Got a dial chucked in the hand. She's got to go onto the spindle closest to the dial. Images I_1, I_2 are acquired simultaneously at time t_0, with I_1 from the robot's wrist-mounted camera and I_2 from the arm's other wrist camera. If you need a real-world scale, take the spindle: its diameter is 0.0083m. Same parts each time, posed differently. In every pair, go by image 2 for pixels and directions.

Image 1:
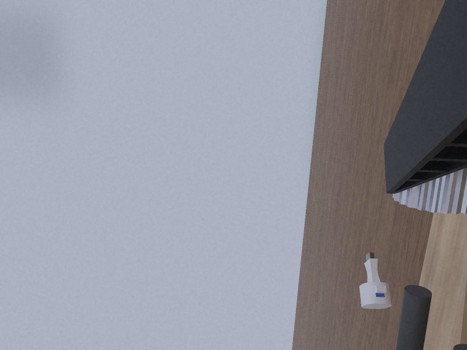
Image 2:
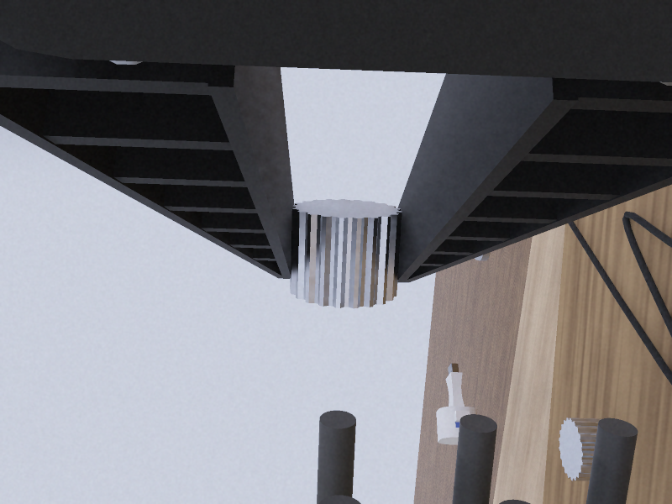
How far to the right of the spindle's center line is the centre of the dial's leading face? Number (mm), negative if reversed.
0
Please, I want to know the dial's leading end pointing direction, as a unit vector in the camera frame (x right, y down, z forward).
[-0.04, 0.97, 0.24]

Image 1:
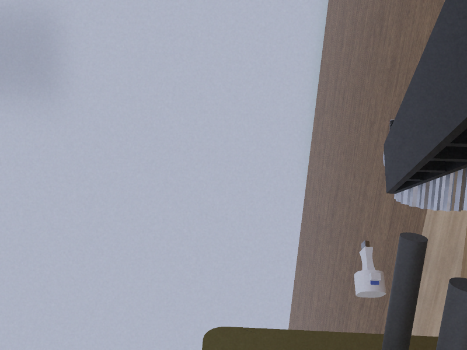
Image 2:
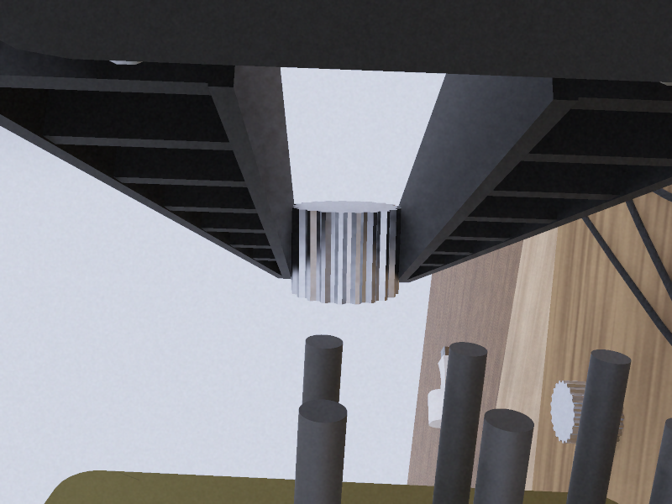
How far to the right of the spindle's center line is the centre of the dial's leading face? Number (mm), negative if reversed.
4
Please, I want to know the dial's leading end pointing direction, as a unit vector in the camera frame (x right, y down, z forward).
[-0.01, 0.98, 0.18]

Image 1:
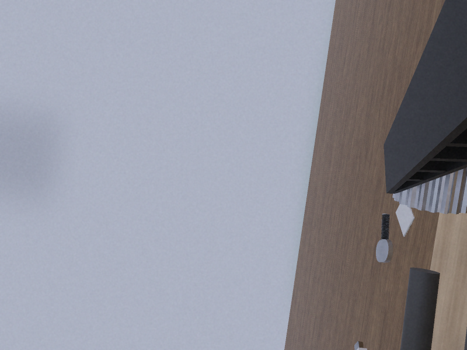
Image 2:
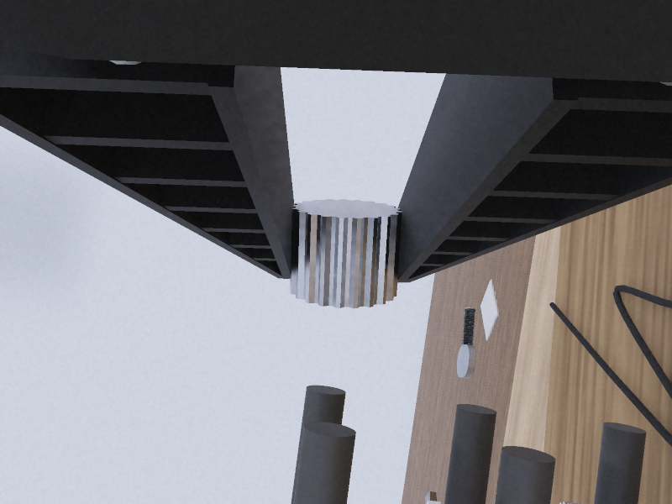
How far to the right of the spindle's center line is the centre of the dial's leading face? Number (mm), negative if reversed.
1
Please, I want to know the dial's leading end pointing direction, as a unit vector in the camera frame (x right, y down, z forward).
[-0.04, 0.97, 0.24]

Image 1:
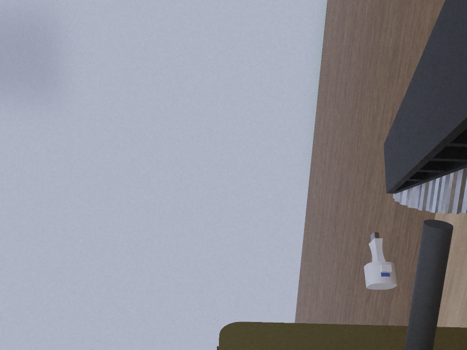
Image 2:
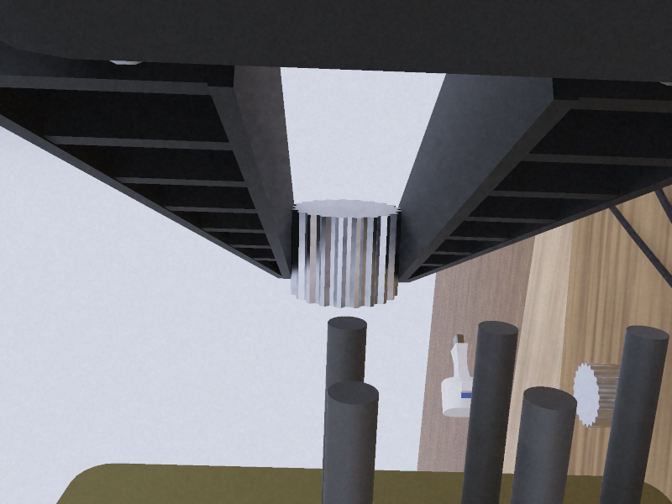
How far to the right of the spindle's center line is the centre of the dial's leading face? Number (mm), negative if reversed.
-1
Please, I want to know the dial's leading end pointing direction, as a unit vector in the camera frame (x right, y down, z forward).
[-0.02, 0.97, 0.24]

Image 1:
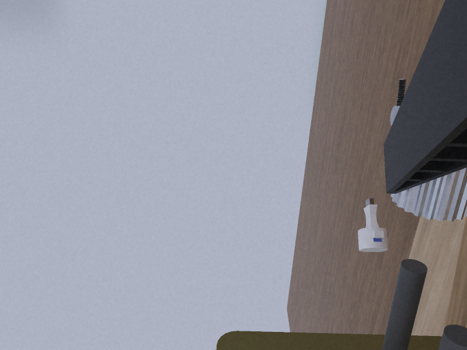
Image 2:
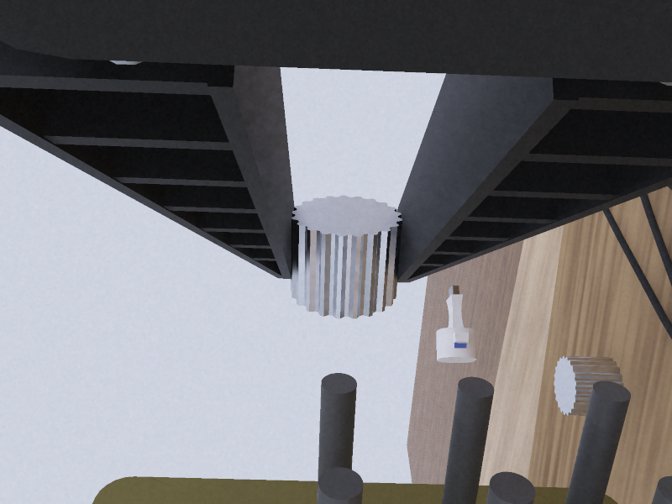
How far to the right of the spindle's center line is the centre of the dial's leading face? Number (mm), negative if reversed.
0
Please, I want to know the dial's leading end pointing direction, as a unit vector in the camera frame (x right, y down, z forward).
[-0.03, 0.91, 0.42]

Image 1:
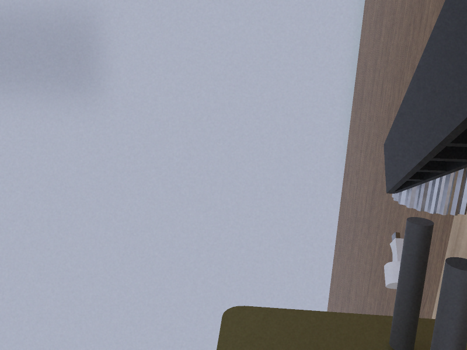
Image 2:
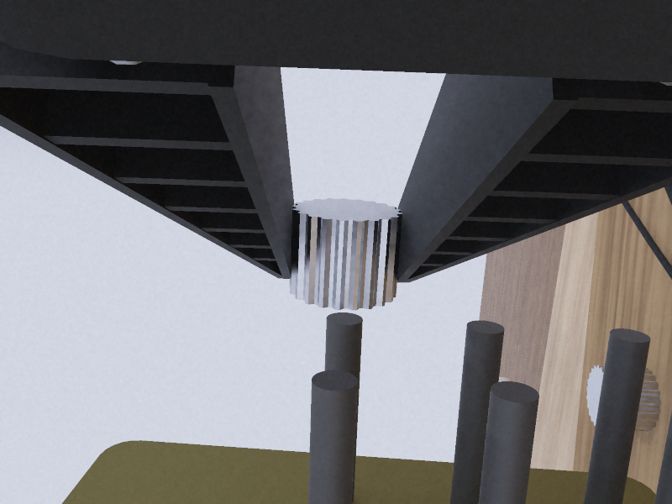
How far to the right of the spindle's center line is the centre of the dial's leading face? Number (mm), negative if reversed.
-1
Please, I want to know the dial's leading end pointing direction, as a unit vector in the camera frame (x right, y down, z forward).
[-0.05, 0.96, 0.27]
